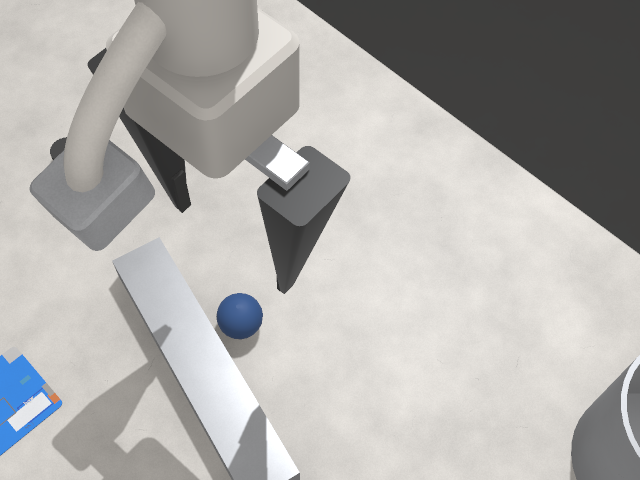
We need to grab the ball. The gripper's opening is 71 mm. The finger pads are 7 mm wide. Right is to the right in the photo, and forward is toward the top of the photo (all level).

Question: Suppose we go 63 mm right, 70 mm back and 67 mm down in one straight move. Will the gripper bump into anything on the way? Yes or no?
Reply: No
